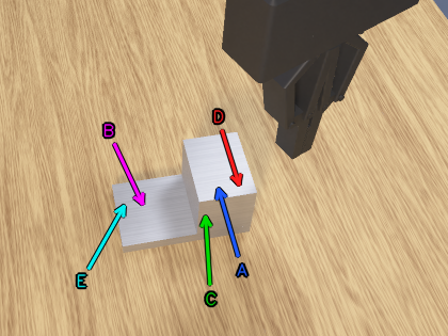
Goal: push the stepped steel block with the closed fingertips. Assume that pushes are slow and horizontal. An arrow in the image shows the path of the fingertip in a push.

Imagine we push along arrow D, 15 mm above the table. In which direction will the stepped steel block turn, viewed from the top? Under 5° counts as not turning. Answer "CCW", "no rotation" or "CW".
CW

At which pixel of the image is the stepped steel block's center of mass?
[204, 191]

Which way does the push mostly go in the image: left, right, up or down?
down
